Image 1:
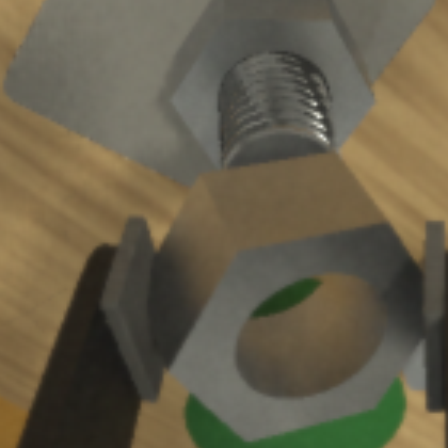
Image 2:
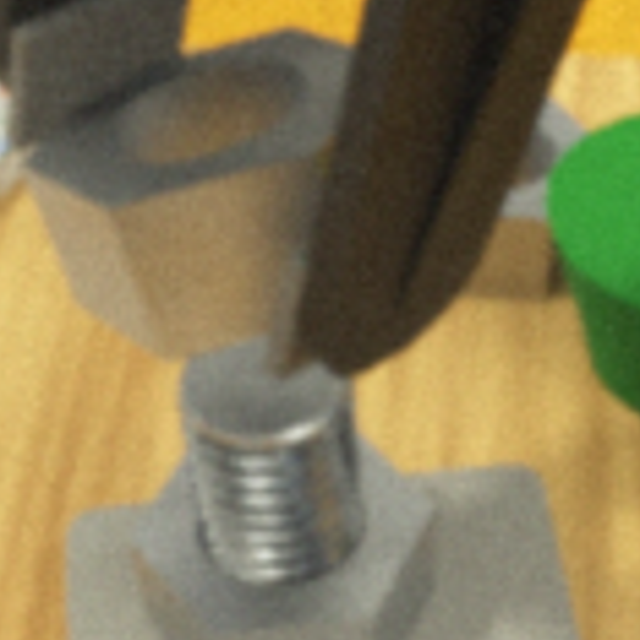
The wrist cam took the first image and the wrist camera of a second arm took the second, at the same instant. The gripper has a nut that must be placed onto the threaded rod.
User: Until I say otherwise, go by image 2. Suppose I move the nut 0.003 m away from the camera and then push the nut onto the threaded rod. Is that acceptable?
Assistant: Not yet. Tilt the nut's back end 10 degrees right and 12 degrees towards the camera, pivoting on its leading end. Then make that move, and push it straight on.
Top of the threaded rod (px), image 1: (282,181)
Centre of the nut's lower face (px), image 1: (268,260)
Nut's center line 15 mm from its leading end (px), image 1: (307,329)
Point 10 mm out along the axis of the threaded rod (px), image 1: (286,221)
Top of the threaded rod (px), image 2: (264,376)
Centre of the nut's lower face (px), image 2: (254,257)
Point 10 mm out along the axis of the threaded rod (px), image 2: (256,310)
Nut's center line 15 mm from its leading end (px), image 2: (211,127)
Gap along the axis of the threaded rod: 0.020 m
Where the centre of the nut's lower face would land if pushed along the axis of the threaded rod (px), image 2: (271,397)
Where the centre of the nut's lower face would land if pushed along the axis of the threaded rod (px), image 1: (261,175)
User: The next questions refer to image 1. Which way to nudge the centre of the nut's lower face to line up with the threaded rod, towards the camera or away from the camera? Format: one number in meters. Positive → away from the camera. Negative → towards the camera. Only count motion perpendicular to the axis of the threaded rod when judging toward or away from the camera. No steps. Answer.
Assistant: 0.002
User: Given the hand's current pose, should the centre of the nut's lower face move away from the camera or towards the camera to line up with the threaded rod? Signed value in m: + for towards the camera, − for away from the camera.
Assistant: -0.002
